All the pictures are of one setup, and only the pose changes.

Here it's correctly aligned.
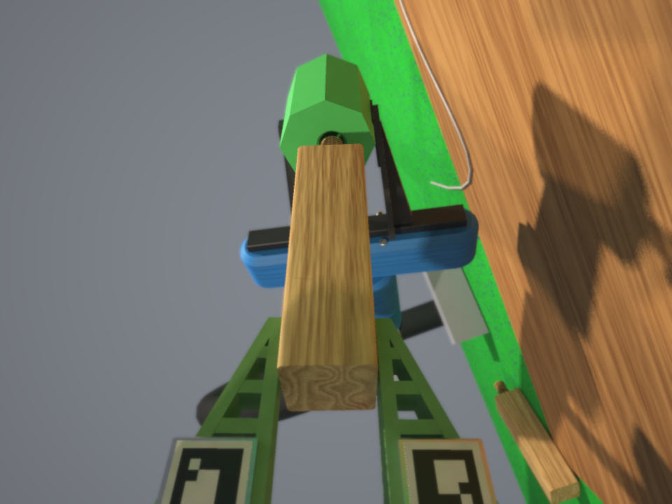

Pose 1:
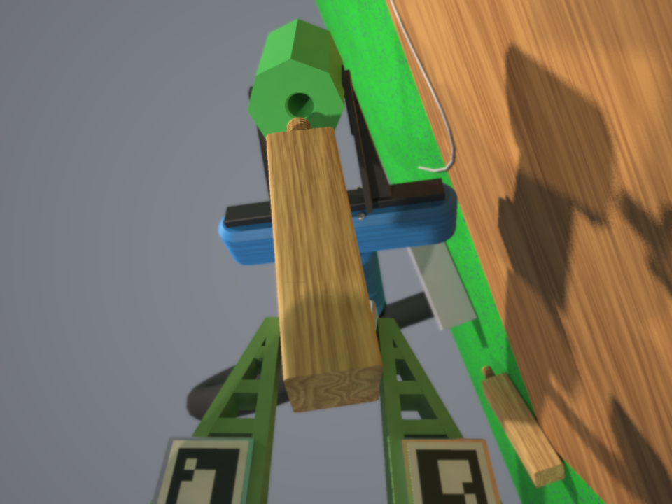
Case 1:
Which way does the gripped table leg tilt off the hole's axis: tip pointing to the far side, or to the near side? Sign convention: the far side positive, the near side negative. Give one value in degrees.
-4
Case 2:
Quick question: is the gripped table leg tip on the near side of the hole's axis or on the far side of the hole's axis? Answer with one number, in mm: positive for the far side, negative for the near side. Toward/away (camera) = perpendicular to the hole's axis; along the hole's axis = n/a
+3.2
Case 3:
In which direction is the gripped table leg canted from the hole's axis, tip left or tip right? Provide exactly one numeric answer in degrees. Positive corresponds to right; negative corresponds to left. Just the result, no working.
-9
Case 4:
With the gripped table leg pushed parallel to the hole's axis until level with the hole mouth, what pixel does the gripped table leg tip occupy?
(300, 113)
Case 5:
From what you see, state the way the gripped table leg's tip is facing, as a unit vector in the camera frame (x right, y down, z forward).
[-0.13, -0.77, 0.63]

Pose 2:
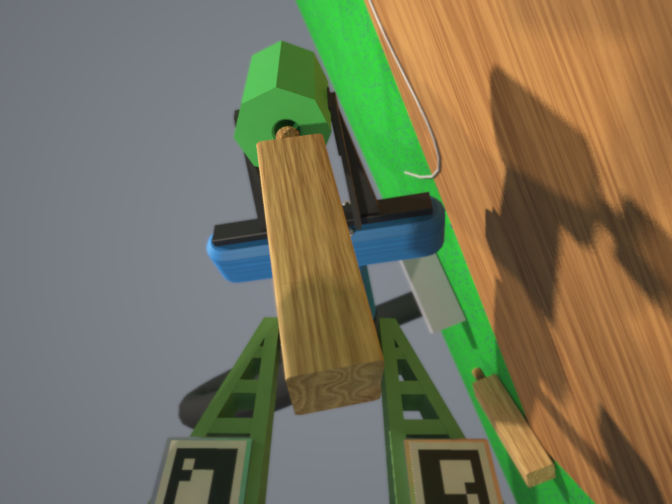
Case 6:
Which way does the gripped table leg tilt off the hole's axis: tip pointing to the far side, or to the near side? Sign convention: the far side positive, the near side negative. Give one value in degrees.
-1
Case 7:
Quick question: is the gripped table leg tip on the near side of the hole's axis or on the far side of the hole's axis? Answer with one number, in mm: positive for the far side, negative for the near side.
-0.2
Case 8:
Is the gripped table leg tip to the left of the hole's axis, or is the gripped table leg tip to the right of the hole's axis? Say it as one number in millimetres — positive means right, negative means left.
+0.3
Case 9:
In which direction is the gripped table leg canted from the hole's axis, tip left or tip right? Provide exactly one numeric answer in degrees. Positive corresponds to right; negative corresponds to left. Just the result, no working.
-8
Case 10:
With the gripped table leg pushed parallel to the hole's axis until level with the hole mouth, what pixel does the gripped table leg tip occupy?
(287, 132)
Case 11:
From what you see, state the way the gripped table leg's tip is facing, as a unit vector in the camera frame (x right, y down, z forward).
[-0.18, -0.74, 0.65]
